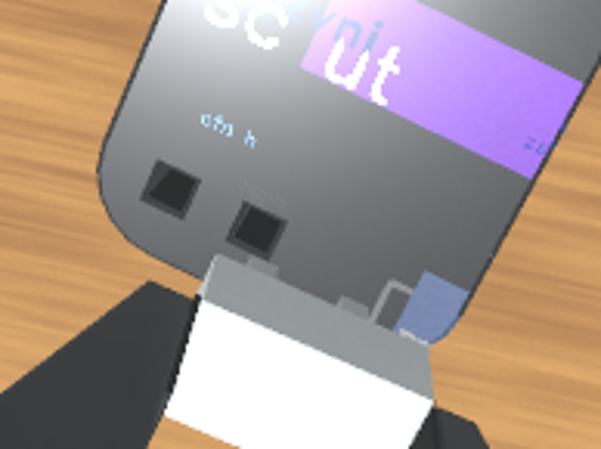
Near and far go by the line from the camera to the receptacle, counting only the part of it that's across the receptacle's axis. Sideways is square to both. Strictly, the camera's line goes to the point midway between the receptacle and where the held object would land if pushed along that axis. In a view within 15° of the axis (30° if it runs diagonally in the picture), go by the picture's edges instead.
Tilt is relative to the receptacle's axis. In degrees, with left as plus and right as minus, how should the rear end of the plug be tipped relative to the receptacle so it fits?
+6°
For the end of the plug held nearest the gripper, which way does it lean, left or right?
right
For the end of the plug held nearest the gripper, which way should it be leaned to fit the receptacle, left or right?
left
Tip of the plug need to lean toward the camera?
Yes
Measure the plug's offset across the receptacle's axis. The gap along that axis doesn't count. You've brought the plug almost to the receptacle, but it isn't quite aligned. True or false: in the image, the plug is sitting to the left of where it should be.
False
